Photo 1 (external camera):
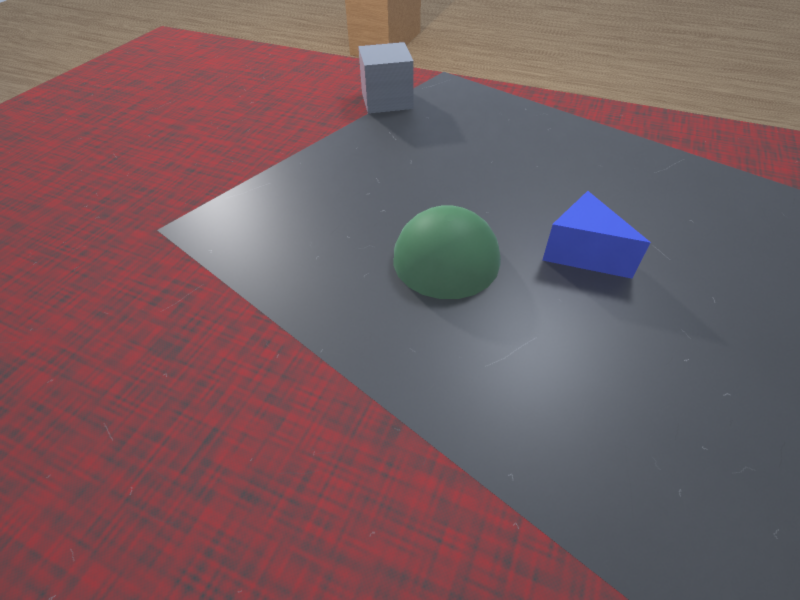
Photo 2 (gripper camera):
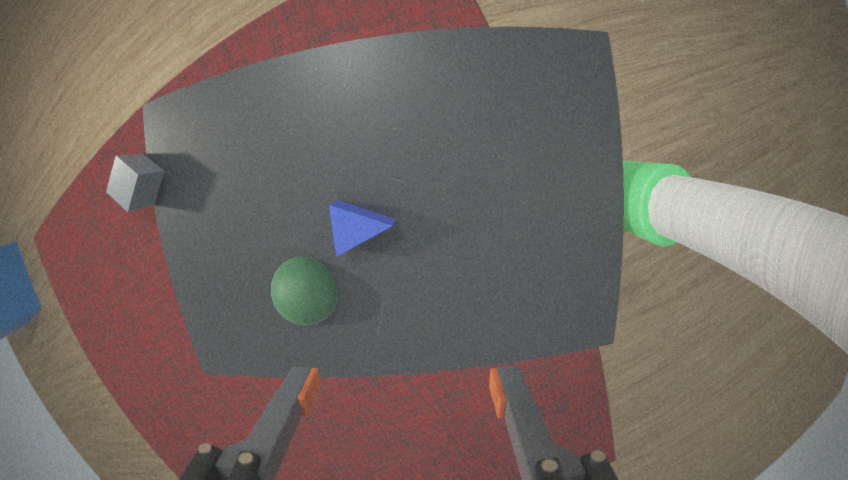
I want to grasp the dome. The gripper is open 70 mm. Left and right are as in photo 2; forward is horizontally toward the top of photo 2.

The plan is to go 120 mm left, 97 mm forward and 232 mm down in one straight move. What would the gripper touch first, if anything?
The table
